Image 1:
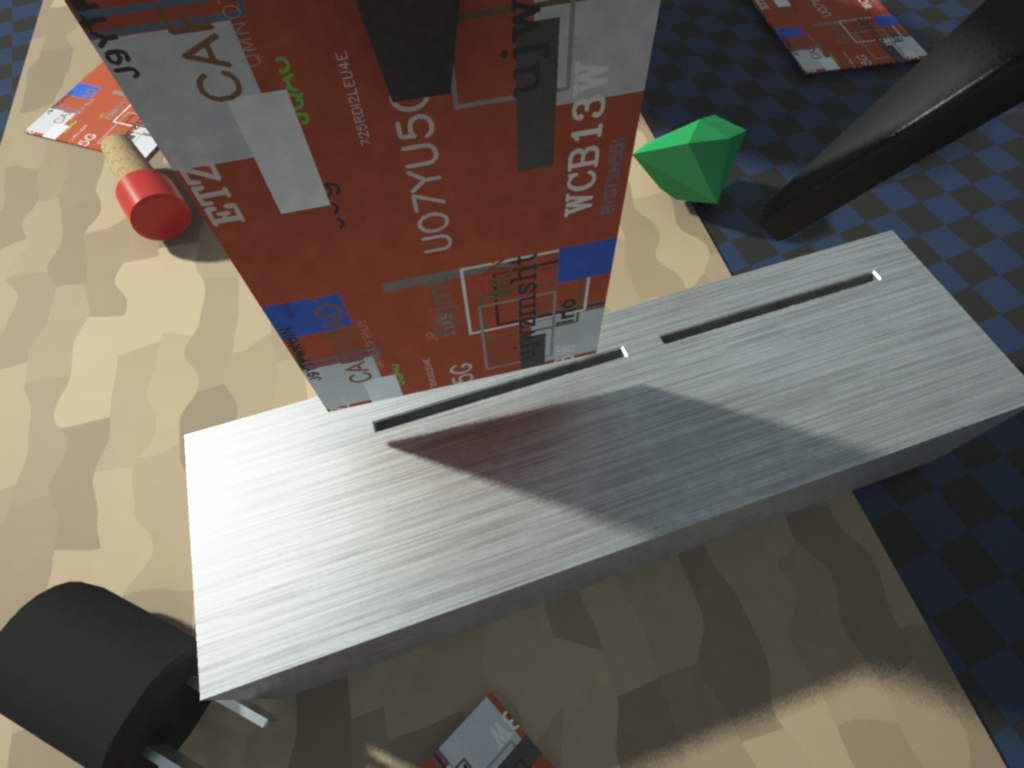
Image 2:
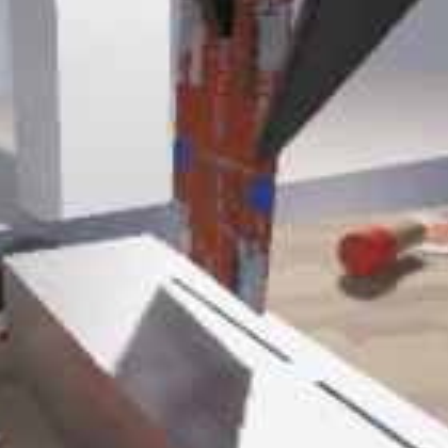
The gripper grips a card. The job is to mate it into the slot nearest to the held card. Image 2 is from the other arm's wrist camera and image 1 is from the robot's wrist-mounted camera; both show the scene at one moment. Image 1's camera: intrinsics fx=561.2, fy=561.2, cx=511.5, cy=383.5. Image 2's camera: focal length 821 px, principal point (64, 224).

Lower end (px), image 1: (465, 380)
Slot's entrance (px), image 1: (503, 387)
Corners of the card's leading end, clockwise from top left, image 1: (335, 407), (588, 351), (589, 355), (335, 411)
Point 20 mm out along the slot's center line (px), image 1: (500, 334)
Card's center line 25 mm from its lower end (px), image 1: (450, 298)
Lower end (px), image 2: (210, 278)
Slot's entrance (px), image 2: (224, 315)
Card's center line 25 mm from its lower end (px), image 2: (217, 183)
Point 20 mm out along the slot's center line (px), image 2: (227, 239)
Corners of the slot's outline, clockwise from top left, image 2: (169, 279), (176, 278), (293, 361), (285, 362)
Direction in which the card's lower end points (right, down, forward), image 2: [-0.01, 0.96, 0.29]
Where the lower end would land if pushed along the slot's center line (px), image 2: (209, 304)
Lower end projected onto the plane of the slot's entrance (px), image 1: (468, 397)

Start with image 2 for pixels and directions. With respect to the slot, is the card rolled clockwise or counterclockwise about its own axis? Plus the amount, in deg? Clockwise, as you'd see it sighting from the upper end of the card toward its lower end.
Clockwise, 5°

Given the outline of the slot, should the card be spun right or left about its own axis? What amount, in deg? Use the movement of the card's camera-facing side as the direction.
Right, 5°

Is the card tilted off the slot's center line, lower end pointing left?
Yes

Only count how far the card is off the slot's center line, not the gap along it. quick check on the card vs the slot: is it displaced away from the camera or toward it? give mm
away from the camera, 6.7 mm

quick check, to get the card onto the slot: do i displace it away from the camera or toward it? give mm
toward the camera, 6.7 mm

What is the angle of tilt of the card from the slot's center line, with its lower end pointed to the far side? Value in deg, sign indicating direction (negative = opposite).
-1

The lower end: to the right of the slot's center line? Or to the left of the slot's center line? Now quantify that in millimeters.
Left, 3.8 mm

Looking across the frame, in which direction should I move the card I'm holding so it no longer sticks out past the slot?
To the right.
